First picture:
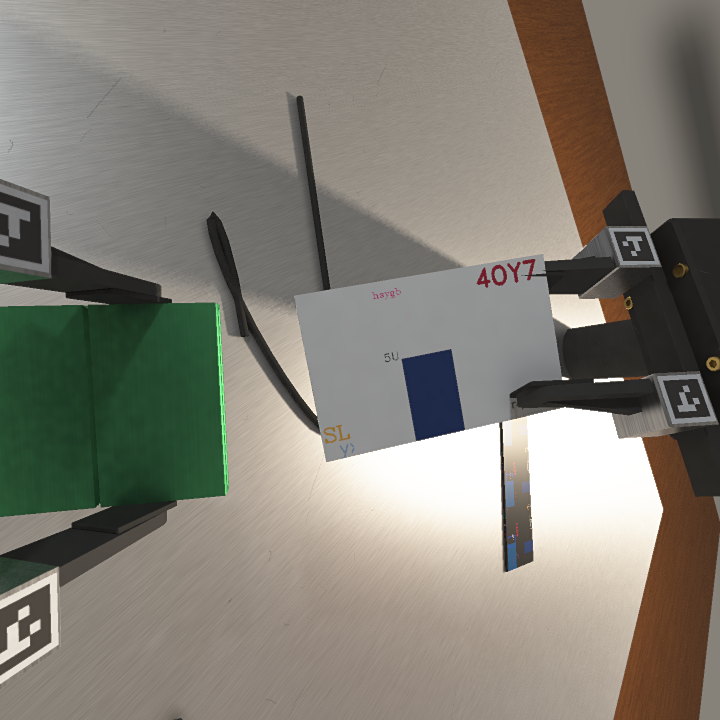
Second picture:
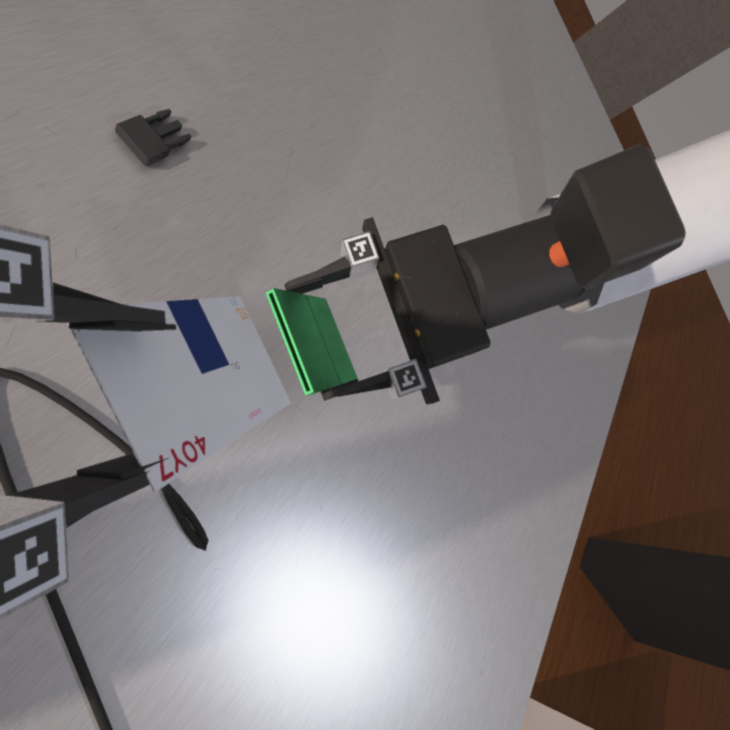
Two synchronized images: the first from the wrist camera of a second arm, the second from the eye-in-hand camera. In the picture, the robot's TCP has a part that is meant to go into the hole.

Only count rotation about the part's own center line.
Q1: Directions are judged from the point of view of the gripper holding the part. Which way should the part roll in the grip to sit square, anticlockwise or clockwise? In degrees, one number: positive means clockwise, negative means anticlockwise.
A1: 22

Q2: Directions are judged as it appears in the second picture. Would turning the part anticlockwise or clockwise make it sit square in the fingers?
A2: clockwise

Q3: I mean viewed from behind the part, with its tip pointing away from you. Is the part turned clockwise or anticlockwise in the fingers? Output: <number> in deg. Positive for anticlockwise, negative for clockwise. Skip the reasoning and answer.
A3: 22
